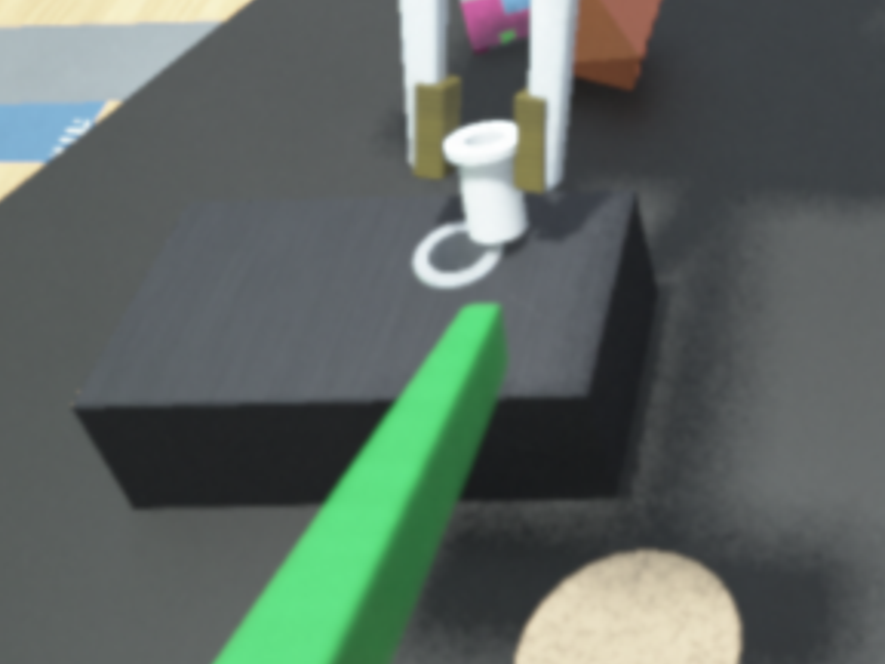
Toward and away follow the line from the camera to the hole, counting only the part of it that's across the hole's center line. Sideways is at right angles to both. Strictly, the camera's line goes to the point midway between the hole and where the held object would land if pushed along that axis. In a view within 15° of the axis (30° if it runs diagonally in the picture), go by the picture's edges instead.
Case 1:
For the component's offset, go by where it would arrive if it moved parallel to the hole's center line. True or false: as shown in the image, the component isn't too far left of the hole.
True
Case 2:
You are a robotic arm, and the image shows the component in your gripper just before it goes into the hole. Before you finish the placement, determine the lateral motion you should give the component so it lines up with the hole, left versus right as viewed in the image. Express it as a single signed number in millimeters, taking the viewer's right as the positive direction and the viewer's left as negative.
-9 mm
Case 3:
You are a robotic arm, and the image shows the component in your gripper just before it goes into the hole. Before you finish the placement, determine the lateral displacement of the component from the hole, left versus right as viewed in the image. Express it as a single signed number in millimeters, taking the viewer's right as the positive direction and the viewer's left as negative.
+9 mm
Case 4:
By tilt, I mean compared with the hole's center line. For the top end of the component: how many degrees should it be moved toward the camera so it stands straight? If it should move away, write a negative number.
+16.9°
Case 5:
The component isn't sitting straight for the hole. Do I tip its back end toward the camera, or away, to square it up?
Toward
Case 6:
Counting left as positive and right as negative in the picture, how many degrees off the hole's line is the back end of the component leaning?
-7.4°
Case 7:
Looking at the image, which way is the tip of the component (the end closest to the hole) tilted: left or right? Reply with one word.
left
